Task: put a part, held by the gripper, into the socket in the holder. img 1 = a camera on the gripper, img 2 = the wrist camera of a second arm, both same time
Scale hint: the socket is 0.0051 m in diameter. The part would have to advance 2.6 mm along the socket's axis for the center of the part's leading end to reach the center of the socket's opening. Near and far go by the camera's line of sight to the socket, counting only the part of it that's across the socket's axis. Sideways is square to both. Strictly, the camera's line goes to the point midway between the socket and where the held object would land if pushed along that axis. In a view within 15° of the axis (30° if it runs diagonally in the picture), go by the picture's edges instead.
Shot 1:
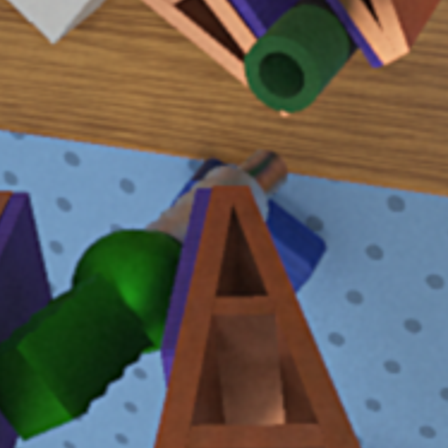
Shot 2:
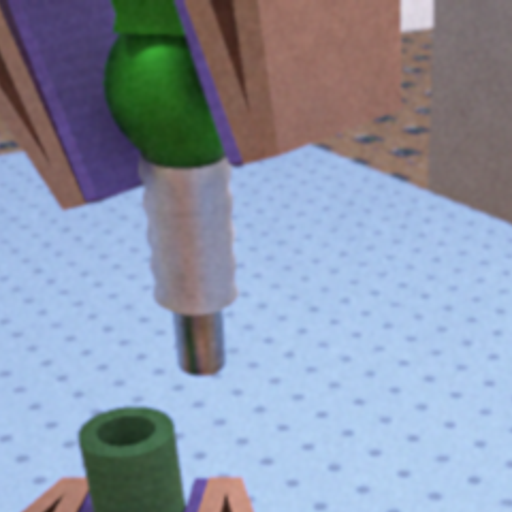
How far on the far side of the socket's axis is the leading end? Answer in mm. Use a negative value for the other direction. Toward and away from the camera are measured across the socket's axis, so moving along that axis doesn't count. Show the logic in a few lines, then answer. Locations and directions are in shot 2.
Shot 2: leading end at (202, 363), socket at (126, 430)
Shot 1: leading end at (269, 168), socket at (281, 75)
Let g be the gap along the axis, d the offset away from shot 2's camera, and s the offset to the right in shot 2
s ≈ 7.5 mm
In shot 2 it looks 5.1 mm out along the axis: 0.86 g + 0.52 d - 0.02 s = 5.1
In shot 1 it looks 5.7 mm across the axis (right is positive): 1.0 d - 0.01 s = 5.7
Solving: g = 2.6 mm, d = 5.8 mm
=> 5.8
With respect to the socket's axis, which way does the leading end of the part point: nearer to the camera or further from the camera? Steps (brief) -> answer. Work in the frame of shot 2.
Leading end at (202, 363)
30 mm back along its center line: (172, 16)
If it were straight, that would be at (159, 8)
The difference has a component of 7.0 px nearer to the camera
At about 2.81 px/mm, that's 7.0 / 2.81 = 2.5 mm
Its back end leans asin(2.5 / 30) = 5° that way, so its leading end points further from the camera
=> further
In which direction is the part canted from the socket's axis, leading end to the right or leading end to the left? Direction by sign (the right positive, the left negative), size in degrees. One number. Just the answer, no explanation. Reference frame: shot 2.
-1
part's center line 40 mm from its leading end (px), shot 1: (23, 393)
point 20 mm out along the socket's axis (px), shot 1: (191, 170)
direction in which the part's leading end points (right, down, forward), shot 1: [0.43, -0.48, 0.77]
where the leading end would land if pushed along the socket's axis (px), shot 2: (205, 388)
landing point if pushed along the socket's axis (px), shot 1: (279, 156)
